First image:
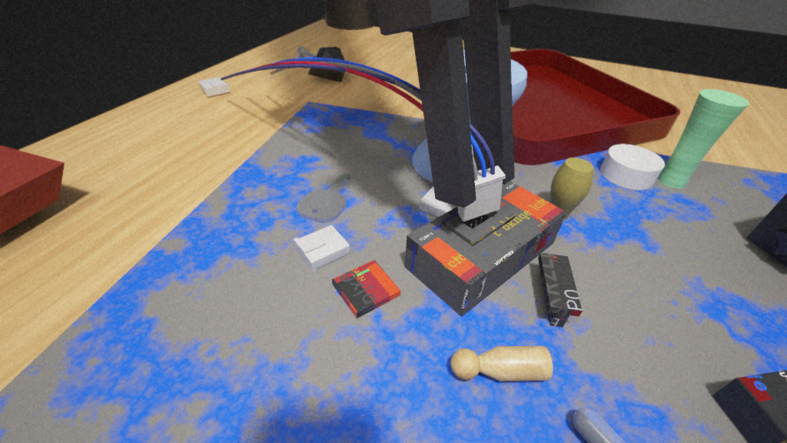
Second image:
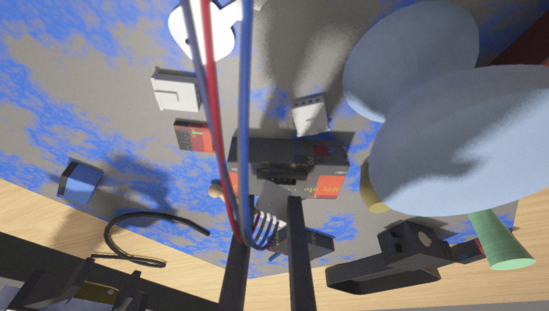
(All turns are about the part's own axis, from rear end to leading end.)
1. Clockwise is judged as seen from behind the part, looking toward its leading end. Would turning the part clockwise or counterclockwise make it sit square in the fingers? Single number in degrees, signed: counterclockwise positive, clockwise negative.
24
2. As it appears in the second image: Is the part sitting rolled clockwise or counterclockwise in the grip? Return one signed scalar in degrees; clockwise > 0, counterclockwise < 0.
24
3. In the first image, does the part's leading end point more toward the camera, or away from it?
away
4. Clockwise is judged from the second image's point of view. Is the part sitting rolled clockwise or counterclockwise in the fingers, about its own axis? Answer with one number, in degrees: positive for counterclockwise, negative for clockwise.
-24
